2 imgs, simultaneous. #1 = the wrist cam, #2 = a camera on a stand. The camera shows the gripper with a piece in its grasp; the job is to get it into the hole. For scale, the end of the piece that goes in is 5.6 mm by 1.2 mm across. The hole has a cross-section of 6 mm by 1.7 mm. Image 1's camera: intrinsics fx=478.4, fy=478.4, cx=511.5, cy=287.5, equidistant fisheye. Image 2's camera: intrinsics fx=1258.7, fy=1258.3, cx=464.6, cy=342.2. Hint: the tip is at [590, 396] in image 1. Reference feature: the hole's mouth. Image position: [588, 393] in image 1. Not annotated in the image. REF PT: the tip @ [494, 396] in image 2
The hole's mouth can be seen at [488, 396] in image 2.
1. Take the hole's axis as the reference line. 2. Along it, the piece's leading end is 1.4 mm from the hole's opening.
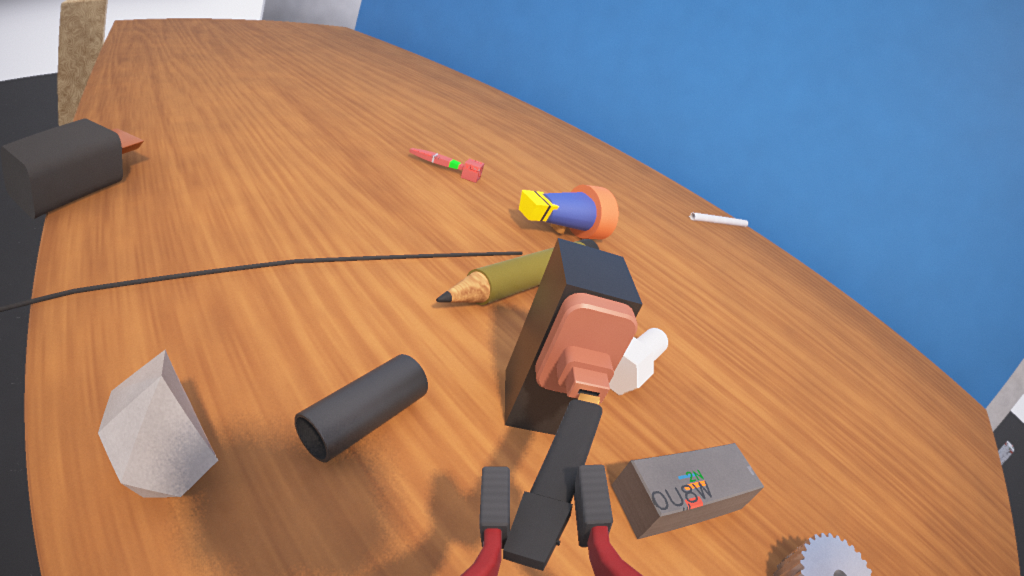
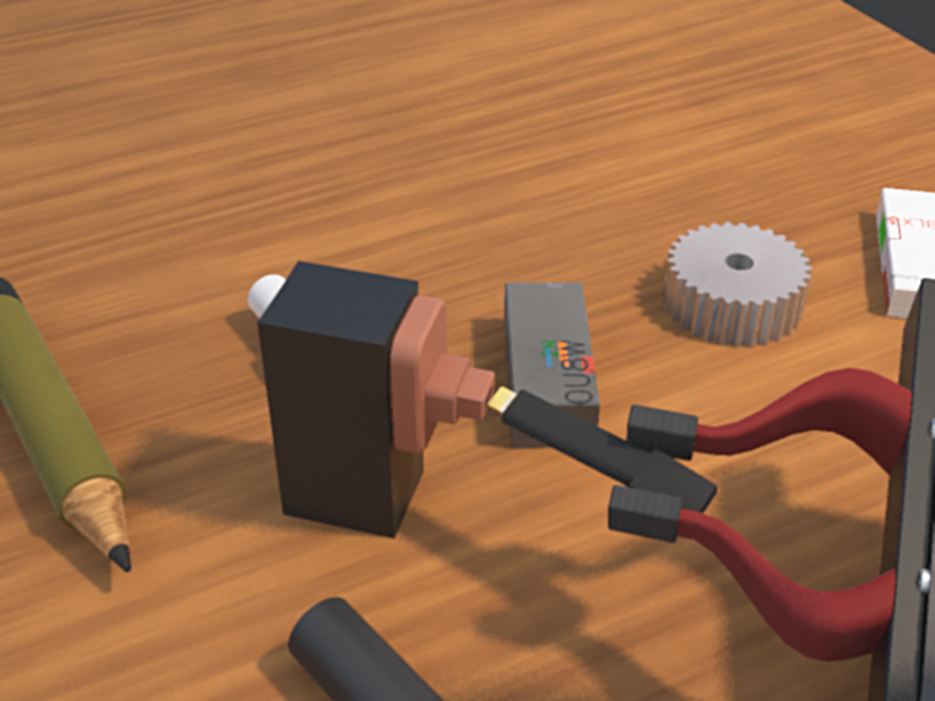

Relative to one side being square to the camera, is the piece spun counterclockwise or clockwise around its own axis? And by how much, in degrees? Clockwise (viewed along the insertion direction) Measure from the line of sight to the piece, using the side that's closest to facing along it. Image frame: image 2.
Hard to tell from this view: probably between 44° clockwise and 15° clockwise. A closer look or another angle would help.

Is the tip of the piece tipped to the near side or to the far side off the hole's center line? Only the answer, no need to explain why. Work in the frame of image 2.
Far side

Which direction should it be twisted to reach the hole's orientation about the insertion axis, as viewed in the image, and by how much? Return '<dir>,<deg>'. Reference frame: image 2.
clockwise,17

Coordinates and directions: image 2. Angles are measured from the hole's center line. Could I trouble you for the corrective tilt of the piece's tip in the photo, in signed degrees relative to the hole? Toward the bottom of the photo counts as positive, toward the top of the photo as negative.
+15°

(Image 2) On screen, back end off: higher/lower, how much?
Lower, 15°
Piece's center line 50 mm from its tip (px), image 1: [531, 542]
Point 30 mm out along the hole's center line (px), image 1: [603, 482]
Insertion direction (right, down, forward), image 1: [0.00, -0.53, 0.85]
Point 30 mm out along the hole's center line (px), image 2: [618, 420]
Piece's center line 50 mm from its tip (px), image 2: [687, 493]
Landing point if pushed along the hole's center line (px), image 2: [488, 395]
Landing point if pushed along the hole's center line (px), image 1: [589, 393]

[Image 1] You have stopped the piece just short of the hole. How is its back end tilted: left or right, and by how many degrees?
Left, 19°

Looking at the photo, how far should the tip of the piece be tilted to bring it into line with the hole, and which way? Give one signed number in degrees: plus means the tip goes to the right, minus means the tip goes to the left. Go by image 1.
-19°

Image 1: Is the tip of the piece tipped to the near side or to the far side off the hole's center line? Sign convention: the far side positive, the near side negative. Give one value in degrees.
11

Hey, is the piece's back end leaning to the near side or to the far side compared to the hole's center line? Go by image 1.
Near side
